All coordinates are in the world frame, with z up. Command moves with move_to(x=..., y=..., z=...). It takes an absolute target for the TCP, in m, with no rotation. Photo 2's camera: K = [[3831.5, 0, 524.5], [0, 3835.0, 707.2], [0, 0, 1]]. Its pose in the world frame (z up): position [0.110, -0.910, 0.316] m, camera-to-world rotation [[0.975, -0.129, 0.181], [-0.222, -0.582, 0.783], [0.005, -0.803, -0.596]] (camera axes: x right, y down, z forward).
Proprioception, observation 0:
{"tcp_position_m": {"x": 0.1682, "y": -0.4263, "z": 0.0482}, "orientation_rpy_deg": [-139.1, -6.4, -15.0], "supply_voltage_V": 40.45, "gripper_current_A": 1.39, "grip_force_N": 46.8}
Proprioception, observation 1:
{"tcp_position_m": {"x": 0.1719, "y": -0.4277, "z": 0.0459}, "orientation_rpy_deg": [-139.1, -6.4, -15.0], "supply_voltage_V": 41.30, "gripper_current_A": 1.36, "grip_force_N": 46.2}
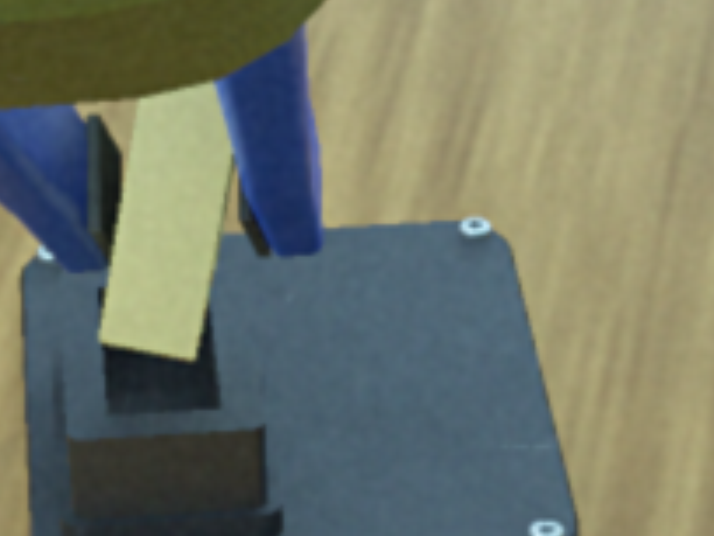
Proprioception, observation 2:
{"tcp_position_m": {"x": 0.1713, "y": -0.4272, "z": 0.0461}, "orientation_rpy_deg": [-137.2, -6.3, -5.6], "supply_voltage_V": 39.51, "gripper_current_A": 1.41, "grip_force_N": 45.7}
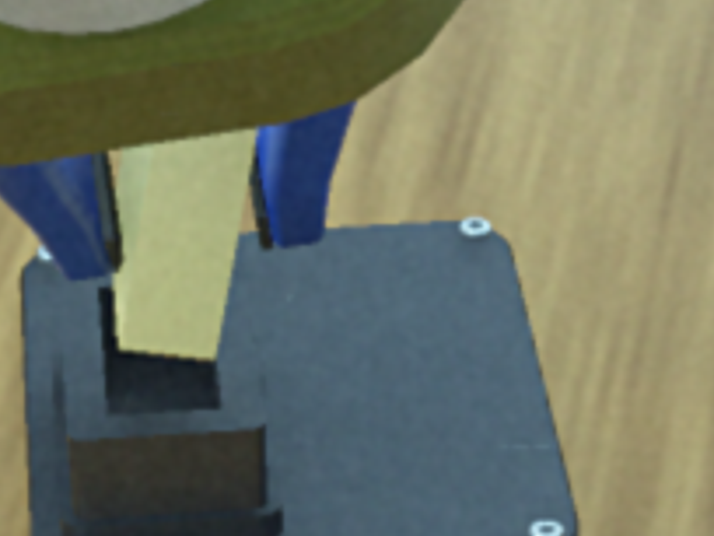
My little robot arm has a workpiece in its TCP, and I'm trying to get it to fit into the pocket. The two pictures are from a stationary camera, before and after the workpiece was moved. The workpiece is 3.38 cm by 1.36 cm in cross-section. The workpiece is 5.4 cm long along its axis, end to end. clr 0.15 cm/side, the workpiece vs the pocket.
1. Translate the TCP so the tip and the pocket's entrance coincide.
move_to(x=0.1713, y=-0.4209, z=0.0339)
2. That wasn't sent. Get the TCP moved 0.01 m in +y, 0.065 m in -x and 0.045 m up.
move_to(x=0.1063, y=-0.4172, z=0.0911)
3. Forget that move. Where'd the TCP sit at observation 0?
{"x": 0.1682, "y": -0.4263, "z": 0.0482}
